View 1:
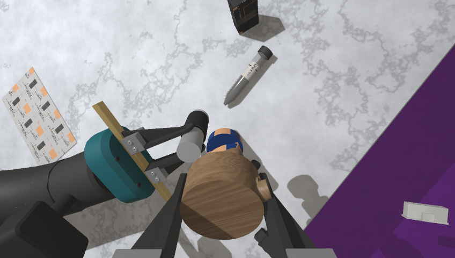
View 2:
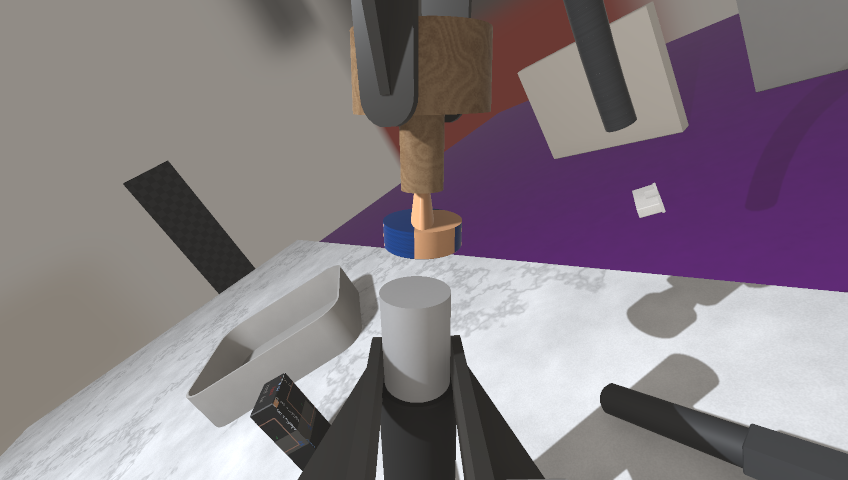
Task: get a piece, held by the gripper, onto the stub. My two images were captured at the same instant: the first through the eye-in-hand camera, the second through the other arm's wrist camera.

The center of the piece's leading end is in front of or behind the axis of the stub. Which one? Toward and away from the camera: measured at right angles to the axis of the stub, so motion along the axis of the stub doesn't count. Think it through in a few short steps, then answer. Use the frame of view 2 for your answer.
View 2: leading end at [422, 244], stub at [415, 290]
View 1: leading end at [224, 143], stub at [188, 152]
Let g be the gap along the axis, d the offset away from view 2's camera, and s the offset to the right in view 2
s ≈ 2.8 mm
In view 2 it looks 17.4 mm out along the axis: 0.89 g + 0.45 d - 0.01 s = 17.4
In view 1 it looks -15.0 mm out along the axis: 0.54 g - 0.56 d + 0.63 s = -15.0
Solving: g = 3.0 mm, d = 32.8 mm
Final answer: behind
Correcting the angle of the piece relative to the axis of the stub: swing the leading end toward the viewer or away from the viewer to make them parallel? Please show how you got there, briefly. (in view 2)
If it were straight, the piece would be seen about 71° from end-on
It's seen about 68° from end-on
Its back end leans 71 - 68 = 3° toward the viewer, so its leading end points away from the viewer
Final answer: toward
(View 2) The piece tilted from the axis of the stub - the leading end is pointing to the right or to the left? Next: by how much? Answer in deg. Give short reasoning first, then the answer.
Leading end at [422, 244]
50 mm back along its center line: [421, 100]
If it were straight, that would be at [420, 100]
The difference has a component of 1.1 px to the right
At about 3.07 px/mm, that's 1.1 / 3.07 = 0.4 mm
Its back end leans asin(0.4 / 50) = 0° that way
Final answer: 0 degrees
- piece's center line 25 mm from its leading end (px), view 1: [224, 161]
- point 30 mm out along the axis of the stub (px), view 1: [182, 174]
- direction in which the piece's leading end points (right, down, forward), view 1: [0.04, -0.46, 0.89]
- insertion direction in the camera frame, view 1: [0.00, -0.44, 0.90]
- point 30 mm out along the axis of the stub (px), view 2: [412, 188]
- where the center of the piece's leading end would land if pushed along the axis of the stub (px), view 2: [422, 251]
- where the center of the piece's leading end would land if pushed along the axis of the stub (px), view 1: [224, 141]
